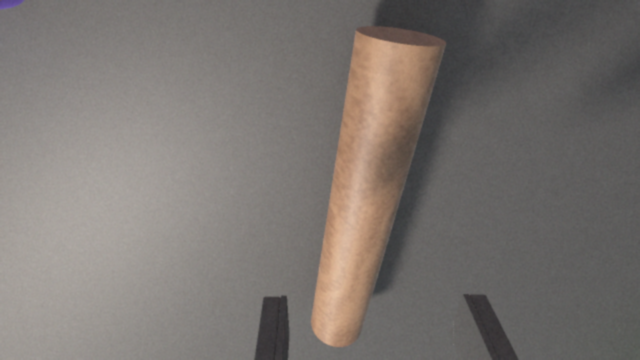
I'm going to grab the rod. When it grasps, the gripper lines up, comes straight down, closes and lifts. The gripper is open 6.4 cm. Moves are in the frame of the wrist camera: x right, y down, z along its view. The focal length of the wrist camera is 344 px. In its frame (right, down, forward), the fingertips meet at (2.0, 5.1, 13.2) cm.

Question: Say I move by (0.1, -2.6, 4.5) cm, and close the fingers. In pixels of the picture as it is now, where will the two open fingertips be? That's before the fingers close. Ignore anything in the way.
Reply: (298, 230) and (423, 229)

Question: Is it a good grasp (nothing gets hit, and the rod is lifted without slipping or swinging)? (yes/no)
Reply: no

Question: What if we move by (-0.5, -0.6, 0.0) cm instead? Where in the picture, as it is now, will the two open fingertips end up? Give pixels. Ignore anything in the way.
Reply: (274, 298) and (441, 296)

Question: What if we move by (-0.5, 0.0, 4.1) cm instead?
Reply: (286, 282) and (414, 281)

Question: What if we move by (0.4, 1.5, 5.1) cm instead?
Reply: (305, 306) and (425, 305)

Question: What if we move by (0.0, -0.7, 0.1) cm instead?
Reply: (288, 296) and (453, 295)

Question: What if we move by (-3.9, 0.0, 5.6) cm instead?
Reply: (226, 274) and (343, 273)

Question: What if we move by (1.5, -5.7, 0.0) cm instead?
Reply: (326, 165) and (493, 164)

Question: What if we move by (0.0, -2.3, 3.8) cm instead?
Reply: (295, 237) and (424, 236)

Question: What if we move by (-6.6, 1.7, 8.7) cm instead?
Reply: (197, 288) and (298, 287)
